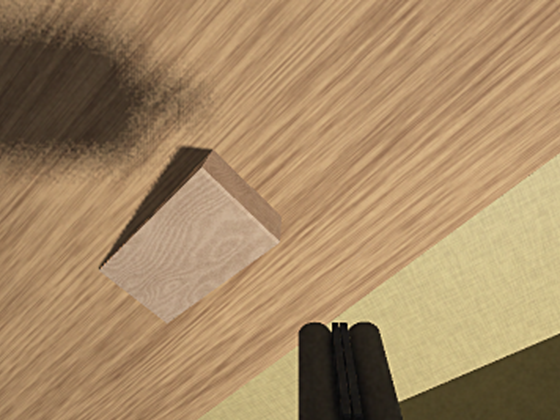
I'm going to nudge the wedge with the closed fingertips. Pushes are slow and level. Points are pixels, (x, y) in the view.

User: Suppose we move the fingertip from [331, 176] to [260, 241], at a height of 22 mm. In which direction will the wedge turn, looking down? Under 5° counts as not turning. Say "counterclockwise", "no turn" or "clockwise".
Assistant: clockwise
